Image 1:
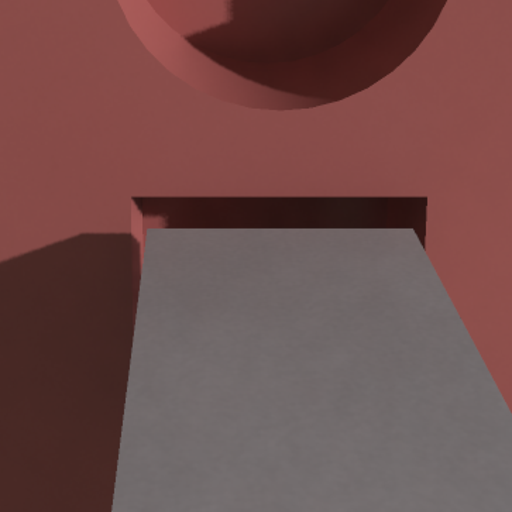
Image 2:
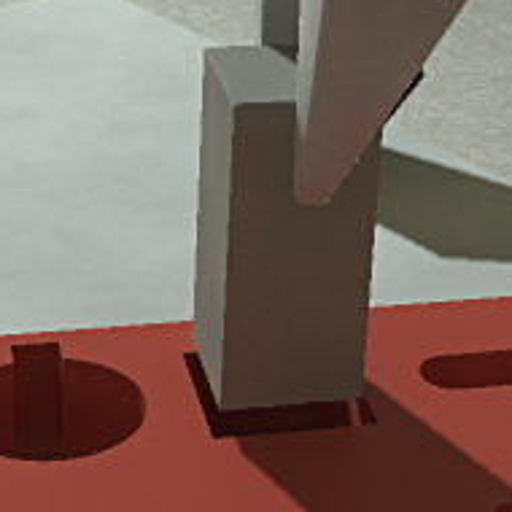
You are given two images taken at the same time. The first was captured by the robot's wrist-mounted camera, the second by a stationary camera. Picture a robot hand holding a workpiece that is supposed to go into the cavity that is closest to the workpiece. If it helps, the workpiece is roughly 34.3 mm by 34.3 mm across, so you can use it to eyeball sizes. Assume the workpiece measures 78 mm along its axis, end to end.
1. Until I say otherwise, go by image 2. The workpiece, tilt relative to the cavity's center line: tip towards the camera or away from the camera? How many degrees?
0°
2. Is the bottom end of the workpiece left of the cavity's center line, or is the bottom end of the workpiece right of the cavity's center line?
Left
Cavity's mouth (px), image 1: (276, 333)
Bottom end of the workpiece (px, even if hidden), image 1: (277, 347)
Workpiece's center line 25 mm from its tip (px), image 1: (296, 473)
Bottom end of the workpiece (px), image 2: (275, 369)
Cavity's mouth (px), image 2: (278, 387)
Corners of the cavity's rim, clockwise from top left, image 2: (181, 352), (337, 340), (379, 423), (212, 439)
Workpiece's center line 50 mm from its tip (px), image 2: (286, 183)
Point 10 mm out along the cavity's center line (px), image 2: (280, 351)
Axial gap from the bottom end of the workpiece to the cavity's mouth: 6 mm
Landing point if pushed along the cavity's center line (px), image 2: (274, 388)
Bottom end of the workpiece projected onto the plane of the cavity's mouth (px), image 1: (274, 326)
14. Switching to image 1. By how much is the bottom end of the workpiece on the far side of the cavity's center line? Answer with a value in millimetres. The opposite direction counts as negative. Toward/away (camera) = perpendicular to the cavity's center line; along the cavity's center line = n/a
-1
